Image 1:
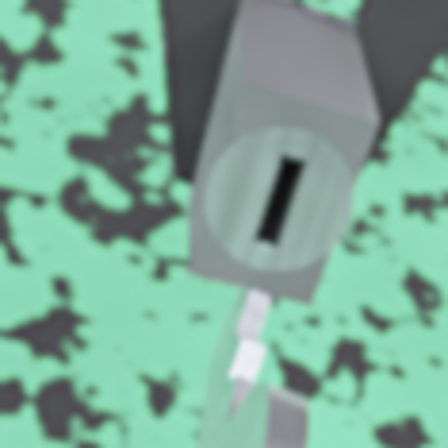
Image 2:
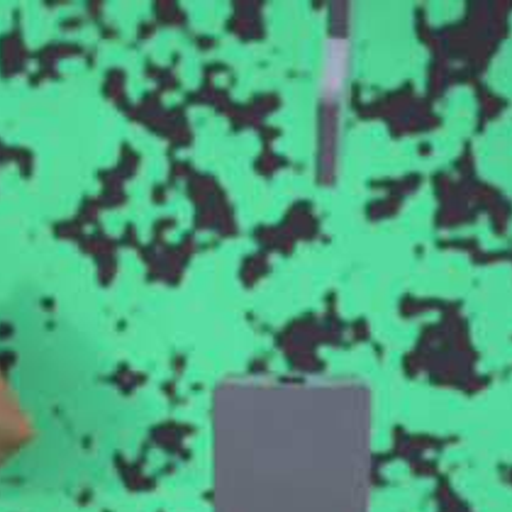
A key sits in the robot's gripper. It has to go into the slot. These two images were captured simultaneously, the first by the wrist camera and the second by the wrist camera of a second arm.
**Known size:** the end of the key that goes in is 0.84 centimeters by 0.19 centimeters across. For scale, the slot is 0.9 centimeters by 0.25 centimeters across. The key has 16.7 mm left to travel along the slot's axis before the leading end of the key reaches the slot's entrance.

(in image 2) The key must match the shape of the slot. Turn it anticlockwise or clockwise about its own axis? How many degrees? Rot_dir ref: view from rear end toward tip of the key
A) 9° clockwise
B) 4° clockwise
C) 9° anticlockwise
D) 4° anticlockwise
C

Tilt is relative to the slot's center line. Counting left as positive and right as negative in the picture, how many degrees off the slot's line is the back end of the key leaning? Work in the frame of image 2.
-5°

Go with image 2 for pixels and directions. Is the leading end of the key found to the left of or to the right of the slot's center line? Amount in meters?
0.0029 m right

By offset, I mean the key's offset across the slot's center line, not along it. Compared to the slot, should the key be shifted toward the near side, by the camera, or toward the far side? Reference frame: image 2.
Toward the near side, 3.0 mm.

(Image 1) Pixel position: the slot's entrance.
(279, 201)

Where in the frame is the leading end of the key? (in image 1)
(244, 303)

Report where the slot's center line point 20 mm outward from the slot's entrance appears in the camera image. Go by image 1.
(289, 300)

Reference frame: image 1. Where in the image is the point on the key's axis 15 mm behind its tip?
(232, 389)

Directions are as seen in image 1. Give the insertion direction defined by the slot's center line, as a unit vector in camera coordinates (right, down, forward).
[0.00, -0.61, 0.79]

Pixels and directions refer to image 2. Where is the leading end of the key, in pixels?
(325, 186)

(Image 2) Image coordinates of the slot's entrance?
(291, 380)

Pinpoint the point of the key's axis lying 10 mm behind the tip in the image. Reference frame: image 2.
(337, 61)

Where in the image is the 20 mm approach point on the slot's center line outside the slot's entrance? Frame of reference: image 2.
(292, 139)

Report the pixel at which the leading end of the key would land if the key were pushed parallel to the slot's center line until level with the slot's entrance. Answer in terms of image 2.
(322, 378)

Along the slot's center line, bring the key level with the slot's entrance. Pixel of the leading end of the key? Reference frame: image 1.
(241, 221)

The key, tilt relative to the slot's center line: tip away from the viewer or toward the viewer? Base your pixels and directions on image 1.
away

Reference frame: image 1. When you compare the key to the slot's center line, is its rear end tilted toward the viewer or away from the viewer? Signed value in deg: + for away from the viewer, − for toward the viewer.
-2

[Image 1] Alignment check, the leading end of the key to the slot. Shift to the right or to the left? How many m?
0.0038 m right

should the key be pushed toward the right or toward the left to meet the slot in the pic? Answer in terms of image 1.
toward the right
